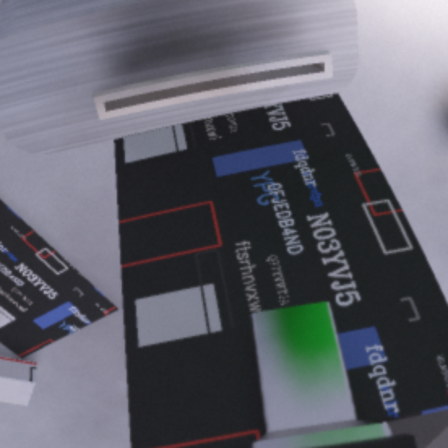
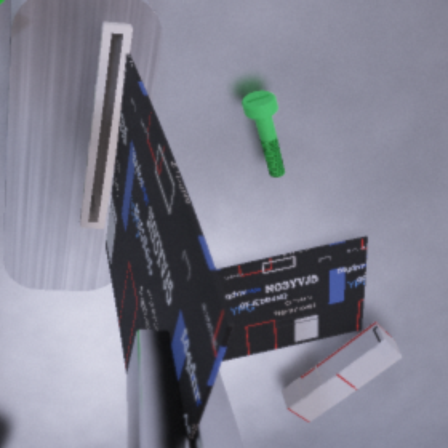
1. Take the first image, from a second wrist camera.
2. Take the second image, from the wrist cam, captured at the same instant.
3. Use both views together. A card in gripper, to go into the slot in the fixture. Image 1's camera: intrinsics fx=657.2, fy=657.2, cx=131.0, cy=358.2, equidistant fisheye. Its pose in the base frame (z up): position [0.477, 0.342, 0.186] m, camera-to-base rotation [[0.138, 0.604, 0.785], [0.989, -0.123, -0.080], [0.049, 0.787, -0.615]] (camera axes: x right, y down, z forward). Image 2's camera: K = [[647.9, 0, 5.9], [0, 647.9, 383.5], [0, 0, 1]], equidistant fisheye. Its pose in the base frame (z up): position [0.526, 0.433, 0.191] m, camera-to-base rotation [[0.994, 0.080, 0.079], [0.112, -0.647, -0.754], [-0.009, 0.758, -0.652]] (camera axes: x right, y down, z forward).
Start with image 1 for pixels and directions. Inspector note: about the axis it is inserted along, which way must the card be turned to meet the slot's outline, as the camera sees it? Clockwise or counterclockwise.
clockwise

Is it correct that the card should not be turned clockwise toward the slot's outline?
No

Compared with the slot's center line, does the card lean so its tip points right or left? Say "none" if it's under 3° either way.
none

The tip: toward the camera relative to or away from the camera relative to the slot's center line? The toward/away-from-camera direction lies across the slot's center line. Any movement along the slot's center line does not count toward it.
away

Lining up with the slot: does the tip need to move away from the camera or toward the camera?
toward

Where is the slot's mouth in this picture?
(215, 84)

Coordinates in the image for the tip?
(226, 114)

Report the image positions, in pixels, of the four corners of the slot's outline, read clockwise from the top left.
(103, 102), (324, 62), (324, 71), (105, 111)

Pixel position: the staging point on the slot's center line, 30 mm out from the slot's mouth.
(235, 151)

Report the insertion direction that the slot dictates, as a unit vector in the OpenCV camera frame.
[-0.05, -0.79, 0.61]

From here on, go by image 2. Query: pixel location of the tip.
(117, 157)

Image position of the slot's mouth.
(104, 134)

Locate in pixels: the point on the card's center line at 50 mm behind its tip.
(150, 293)

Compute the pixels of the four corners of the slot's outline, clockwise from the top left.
(111, 32), (123, 34), (98, 222), (88, 222)

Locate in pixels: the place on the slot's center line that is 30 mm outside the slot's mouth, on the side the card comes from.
(120, 197)

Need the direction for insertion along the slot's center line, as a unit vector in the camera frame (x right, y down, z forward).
[0.01, -0.76, 0.65]

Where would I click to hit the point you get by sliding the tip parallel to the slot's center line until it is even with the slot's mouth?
(110, 133)

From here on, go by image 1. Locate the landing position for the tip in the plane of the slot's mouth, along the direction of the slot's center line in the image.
(218, 89)
